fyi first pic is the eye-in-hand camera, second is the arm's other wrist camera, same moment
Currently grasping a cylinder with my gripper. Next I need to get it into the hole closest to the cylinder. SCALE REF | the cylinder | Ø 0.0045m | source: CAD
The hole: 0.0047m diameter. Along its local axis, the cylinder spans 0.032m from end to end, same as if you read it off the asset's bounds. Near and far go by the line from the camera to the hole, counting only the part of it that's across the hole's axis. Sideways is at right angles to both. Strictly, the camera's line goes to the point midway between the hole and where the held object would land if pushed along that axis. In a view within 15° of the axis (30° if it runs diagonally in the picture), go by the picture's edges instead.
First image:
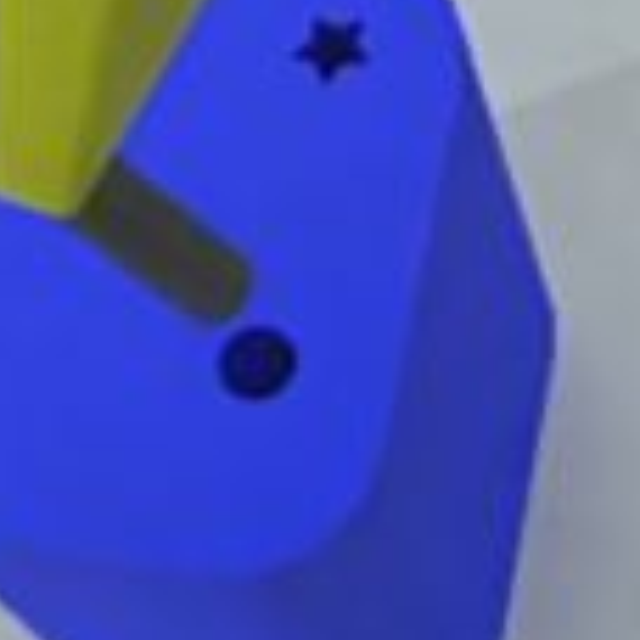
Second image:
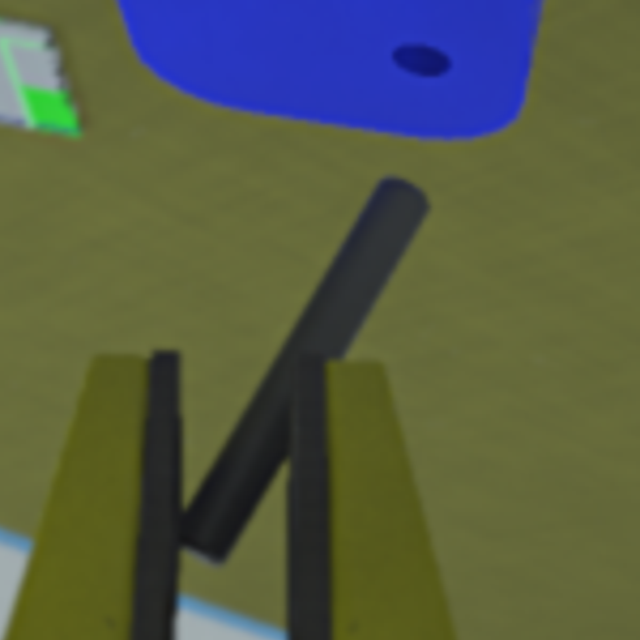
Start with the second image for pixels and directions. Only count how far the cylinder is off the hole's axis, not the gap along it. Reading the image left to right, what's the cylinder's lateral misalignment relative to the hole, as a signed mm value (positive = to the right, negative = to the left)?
+1 mm

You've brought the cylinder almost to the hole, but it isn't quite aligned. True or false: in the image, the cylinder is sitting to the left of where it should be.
False

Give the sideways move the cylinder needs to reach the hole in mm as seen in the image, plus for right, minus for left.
-1 mm

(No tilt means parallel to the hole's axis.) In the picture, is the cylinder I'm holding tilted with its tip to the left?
No

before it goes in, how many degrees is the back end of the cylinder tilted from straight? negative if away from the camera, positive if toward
-4°

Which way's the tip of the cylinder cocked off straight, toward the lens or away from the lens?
Toward
